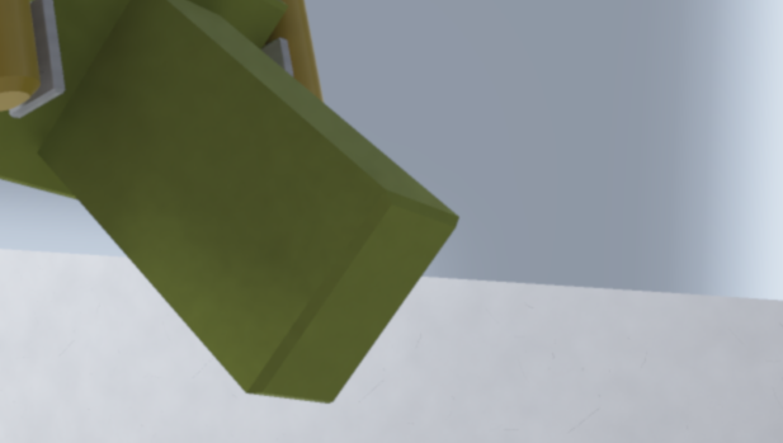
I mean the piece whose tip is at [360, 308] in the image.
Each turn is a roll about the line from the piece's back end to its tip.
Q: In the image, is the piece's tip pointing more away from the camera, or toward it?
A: toward
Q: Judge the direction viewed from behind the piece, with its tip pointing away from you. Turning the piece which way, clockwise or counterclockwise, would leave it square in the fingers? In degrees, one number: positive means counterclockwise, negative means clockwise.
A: -11
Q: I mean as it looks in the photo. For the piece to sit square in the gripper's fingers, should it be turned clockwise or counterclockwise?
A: counterclockwise
